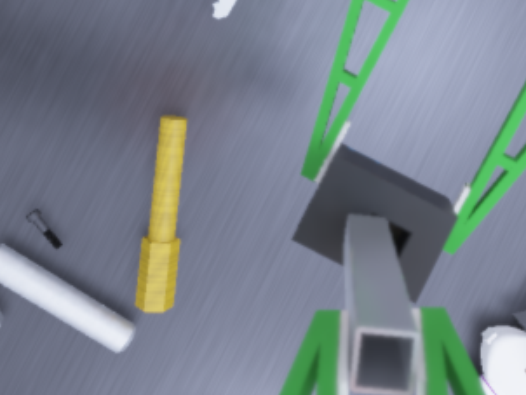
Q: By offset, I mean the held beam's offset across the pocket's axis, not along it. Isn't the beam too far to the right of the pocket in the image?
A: No

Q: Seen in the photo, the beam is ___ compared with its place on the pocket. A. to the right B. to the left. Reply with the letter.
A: B

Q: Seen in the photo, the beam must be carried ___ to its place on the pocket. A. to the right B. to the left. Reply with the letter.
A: A

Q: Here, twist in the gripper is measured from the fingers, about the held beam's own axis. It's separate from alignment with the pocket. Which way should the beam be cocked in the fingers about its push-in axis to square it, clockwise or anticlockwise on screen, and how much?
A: anticlockwise, 8°

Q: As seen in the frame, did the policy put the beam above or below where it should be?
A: Above

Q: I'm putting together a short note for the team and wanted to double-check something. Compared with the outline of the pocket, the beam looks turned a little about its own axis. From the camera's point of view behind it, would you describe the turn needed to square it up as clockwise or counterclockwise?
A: Clockwise

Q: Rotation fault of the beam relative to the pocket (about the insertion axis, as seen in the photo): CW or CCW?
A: CCW

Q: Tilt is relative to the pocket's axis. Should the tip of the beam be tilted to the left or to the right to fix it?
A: The tip should be tilted to the right.

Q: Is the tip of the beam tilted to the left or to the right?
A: The tip is tilted to the left.

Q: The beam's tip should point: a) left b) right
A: b
